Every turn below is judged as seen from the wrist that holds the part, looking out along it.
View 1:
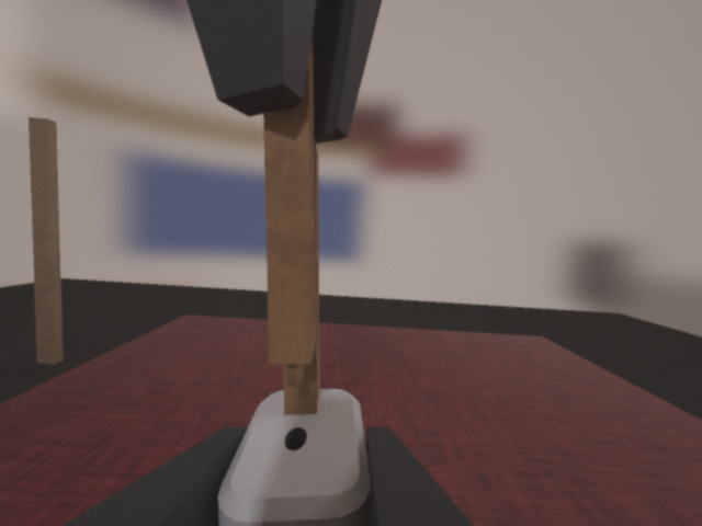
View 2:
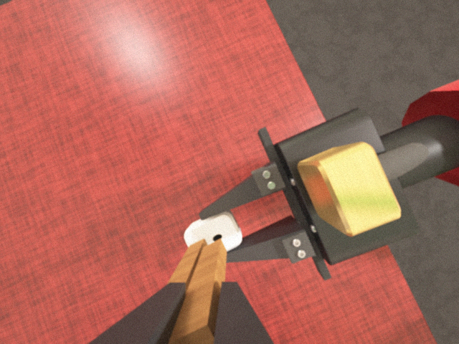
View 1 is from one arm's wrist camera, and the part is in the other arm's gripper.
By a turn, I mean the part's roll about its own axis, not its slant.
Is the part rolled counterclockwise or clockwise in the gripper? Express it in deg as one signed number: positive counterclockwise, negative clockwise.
25.8
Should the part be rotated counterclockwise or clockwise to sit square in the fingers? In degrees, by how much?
25.8° clockwise
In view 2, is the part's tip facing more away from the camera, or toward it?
away
